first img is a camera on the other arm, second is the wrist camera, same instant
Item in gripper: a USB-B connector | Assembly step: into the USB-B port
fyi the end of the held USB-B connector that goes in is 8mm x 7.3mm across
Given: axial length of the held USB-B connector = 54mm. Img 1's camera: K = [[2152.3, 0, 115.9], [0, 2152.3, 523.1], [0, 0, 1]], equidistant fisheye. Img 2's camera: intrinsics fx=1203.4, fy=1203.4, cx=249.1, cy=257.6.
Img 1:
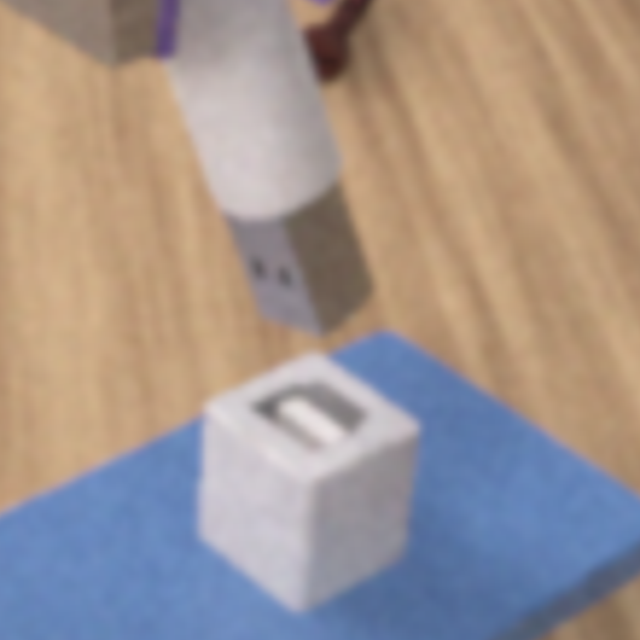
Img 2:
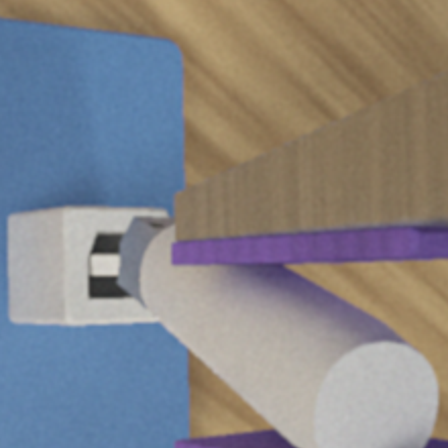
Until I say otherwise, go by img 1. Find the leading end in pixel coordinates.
(323, 306)
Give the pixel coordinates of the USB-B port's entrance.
(313, 412)
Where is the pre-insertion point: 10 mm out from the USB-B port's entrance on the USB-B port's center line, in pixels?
(321, 316)
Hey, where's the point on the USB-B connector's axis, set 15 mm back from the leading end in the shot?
(269, 153)
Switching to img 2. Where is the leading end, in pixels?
(155, 249)
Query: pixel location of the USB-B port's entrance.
(120, 264)
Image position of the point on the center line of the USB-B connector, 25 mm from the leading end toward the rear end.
(232, 305)
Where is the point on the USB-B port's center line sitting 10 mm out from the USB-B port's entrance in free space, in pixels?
(167, 262)
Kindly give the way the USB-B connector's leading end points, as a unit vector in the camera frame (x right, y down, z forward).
[-0.34, -0.20, 0.92]
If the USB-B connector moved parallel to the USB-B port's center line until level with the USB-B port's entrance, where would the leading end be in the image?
(110, 252)
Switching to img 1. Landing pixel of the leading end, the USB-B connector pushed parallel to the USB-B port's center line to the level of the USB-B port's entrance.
(315, 399)
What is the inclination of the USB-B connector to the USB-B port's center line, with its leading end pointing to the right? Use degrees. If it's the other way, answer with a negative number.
+21
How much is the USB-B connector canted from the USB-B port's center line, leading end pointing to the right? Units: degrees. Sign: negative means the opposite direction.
+21
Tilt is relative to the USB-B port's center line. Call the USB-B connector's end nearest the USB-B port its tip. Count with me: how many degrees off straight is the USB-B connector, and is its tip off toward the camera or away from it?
2 degrees, toward the camera.
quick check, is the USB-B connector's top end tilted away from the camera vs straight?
yes
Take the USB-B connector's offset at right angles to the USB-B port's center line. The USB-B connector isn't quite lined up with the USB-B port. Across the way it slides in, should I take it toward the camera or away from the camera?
toward
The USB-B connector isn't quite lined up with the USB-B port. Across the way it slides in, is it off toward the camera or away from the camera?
away
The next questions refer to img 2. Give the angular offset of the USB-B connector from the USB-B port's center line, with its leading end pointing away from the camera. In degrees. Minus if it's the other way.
+17
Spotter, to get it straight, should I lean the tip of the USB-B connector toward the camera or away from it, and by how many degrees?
Toward the camera, 17°
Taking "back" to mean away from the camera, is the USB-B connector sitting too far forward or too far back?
too far forward
